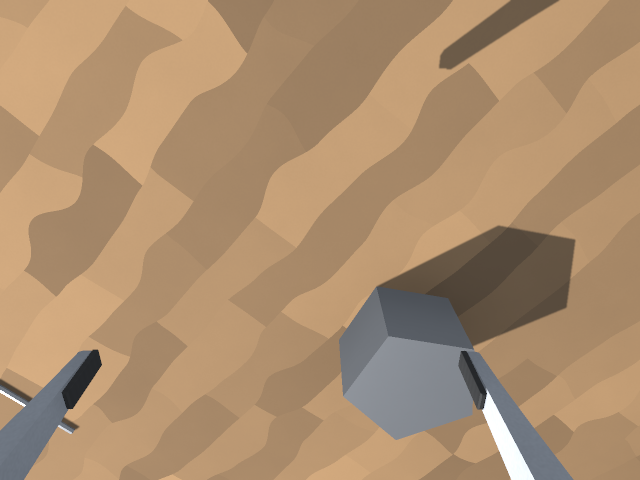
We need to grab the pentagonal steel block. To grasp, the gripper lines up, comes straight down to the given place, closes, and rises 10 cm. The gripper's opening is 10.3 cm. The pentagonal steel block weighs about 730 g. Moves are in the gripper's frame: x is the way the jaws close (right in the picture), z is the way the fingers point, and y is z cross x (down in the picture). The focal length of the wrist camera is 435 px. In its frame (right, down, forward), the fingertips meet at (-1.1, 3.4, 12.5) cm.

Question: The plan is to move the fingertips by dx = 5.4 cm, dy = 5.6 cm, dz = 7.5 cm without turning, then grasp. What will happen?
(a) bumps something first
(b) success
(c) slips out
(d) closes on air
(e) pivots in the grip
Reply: b

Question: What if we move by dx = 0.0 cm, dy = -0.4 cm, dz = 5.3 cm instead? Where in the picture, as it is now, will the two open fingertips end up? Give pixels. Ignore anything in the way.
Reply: (159, 259) and (420, 260)
